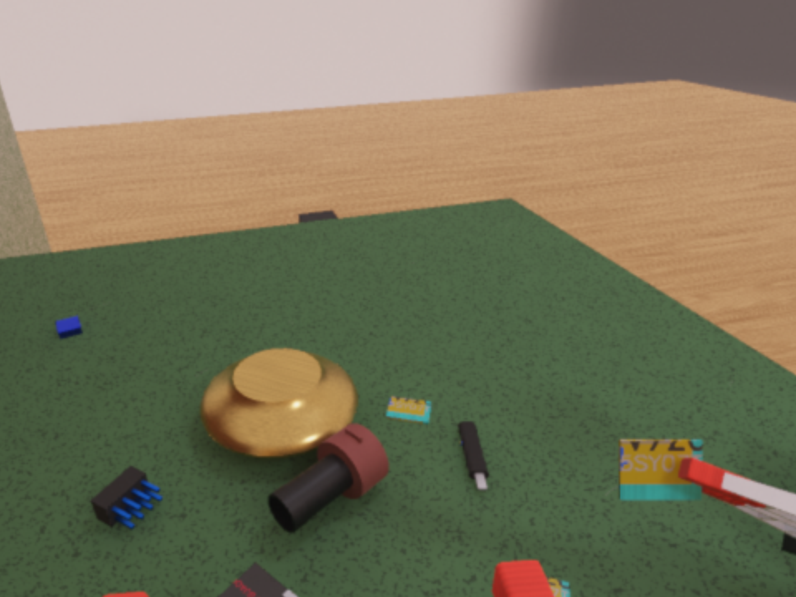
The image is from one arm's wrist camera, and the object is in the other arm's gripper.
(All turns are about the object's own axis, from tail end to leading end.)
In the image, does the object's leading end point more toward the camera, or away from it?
Toward
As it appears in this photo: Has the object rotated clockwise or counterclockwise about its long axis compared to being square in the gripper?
Clockwise
